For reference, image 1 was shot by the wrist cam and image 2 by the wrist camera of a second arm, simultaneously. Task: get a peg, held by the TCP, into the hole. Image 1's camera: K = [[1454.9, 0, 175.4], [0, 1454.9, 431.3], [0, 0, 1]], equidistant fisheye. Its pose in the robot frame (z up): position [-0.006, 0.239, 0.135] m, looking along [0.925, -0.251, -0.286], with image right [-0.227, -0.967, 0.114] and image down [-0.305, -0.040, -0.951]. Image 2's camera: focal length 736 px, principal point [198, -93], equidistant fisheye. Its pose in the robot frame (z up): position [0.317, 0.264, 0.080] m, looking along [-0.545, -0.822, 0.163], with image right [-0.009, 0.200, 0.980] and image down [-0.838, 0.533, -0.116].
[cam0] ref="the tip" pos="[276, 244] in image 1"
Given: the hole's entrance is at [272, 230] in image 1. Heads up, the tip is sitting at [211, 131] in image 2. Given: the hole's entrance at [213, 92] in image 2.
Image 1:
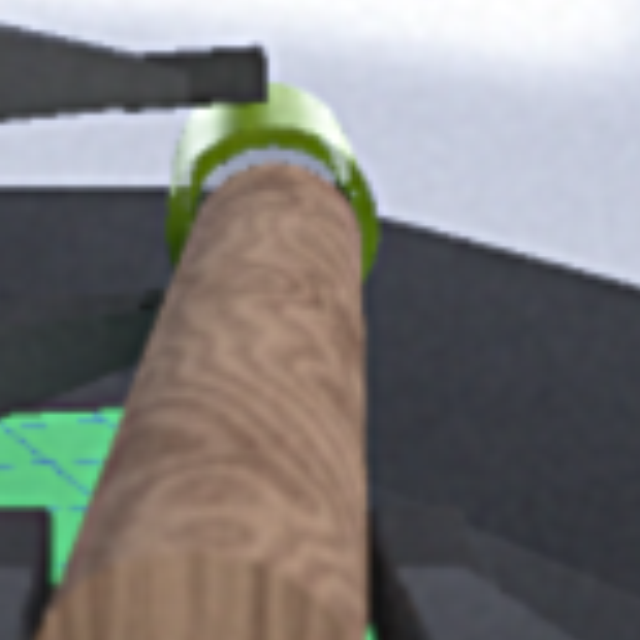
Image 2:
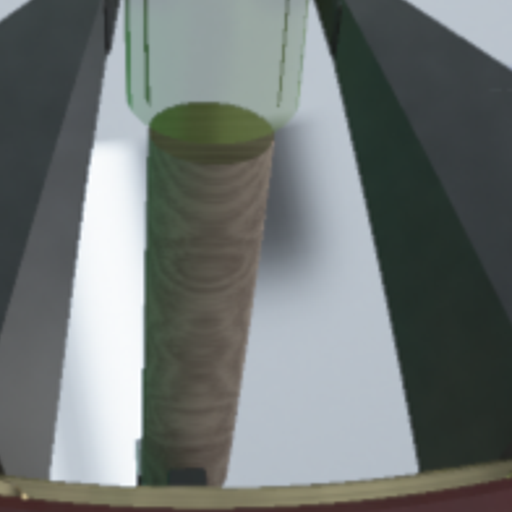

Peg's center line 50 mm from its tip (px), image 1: [256, 361]
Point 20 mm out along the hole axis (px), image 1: [278, 262]
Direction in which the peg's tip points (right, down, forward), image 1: [0.11, -0.40, 0.91]
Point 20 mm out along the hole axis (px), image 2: [209, 172]
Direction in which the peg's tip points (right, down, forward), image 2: [0.06, -0.97, -0.23]
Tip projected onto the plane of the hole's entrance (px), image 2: [212, 92]
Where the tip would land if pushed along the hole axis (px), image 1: [274, 230]
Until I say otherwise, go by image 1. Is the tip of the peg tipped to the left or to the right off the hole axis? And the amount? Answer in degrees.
Right, 5°
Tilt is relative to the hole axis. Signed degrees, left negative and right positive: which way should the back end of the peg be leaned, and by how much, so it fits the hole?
+5°
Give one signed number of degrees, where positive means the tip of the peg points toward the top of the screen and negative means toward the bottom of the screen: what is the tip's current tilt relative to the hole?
2
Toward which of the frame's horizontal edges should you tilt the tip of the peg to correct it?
Toward the bottom edge
